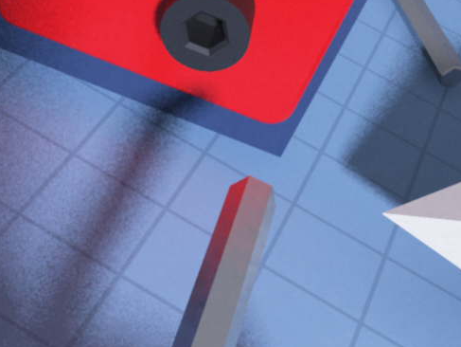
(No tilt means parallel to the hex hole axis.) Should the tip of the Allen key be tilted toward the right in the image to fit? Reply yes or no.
no
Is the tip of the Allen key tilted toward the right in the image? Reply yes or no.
yes
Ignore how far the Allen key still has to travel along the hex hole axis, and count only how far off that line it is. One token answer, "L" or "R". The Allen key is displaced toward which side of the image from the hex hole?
R
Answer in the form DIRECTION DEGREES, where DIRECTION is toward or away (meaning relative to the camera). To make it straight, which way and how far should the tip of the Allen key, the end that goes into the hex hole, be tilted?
toward 3
